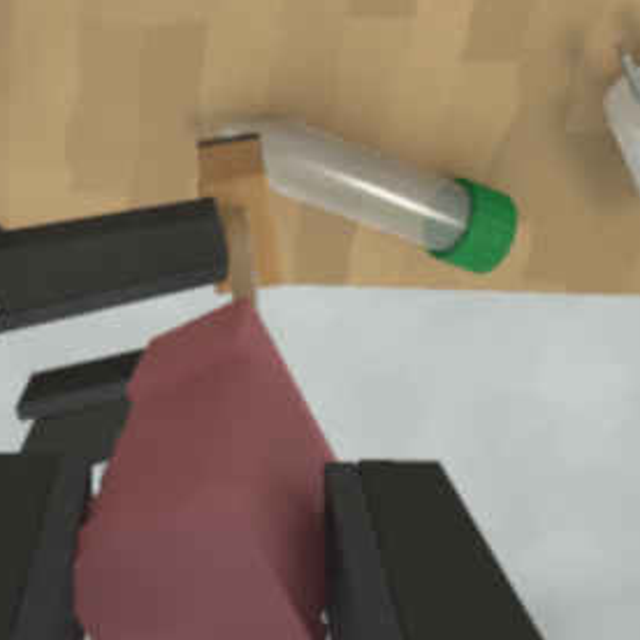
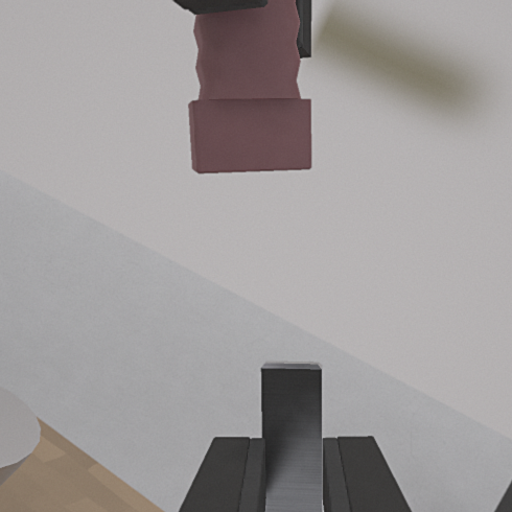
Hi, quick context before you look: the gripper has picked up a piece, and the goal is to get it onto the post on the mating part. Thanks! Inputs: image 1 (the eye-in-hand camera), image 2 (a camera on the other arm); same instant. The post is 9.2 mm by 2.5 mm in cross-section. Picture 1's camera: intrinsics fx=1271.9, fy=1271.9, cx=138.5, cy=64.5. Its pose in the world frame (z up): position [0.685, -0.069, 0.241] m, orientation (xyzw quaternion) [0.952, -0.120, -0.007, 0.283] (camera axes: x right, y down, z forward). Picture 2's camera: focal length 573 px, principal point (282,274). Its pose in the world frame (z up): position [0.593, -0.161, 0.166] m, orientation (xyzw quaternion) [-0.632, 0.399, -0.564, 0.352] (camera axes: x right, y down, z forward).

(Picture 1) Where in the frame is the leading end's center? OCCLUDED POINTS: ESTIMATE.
(242,403)
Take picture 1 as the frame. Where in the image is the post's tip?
(251,347)
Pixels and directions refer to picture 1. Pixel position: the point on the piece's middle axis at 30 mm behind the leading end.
(193,605)
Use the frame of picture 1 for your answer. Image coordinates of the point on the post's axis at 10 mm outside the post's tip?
(255,382)
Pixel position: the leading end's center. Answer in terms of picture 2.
(250,170)
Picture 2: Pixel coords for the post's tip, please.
(291,362)
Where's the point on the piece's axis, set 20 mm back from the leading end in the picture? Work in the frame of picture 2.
(244,23)
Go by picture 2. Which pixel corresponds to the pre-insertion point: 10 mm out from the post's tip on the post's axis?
(291,297)
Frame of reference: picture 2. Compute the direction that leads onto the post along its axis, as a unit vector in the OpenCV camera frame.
[0.01, 0.99, 0.11]
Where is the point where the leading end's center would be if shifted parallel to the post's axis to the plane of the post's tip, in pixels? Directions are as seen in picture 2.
(253,363)
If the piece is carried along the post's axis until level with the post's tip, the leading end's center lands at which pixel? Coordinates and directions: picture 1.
(235,295)
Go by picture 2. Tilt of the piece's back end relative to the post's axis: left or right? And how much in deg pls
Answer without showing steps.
Left, 1°
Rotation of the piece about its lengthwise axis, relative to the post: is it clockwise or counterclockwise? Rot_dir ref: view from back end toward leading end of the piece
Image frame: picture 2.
Counterclockwise
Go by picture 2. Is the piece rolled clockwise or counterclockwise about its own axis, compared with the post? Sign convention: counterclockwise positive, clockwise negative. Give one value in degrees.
+19
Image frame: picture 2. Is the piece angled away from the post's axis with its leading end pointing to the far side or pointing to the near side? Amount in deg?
Far side, 7°
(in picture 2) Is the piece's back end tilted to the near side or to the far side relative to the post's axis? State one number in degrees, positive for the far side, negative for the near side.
-7
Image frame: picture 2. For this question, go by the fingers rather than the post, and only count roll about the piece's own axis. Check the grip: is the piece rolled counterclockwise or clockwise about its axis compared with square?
Counterclockwise
